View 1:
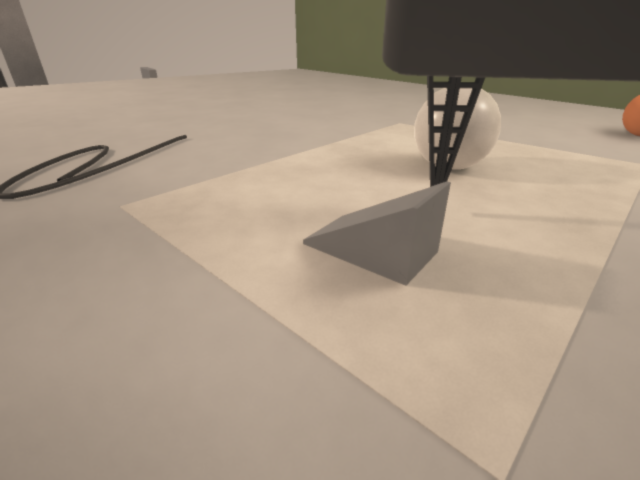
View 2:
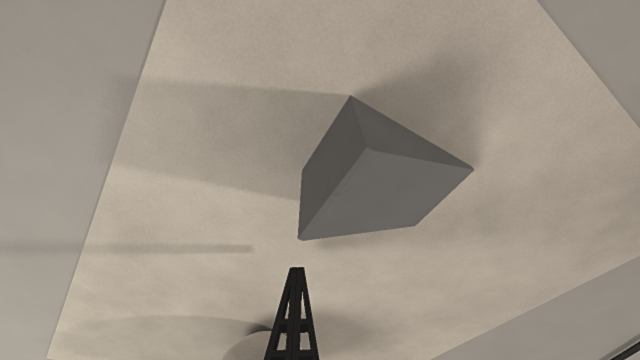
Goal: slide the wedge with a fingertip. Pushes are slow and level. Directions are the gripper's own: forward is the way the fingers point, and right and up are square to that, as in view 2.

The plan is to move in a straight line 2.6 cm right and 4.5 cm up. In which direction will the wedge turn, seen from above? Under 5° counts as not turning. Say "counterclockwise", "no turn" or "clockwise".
no turn

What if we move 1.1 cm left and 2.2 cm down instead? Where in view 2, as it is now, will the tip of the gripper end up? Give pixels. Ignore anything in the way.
[279, 296]

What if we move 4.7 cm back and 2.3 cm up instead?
[286, 350]
